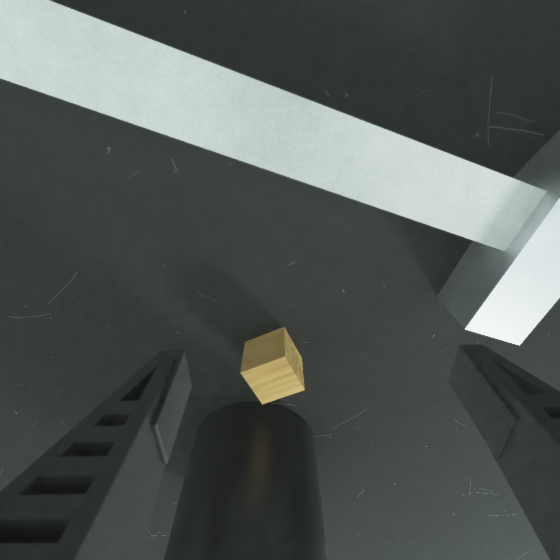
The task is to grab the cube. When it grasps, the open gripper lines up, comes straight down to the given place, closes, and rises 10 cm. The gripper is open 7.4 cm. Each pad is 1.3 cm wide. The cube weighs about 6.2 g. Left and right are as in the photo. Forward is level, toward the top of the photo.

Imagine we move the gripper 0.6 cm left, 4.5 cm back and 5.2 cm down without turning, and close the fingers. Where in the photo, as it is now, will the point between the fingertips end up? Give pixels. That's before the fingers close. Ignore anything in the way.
(290, 361)

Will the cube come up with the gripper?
Yes
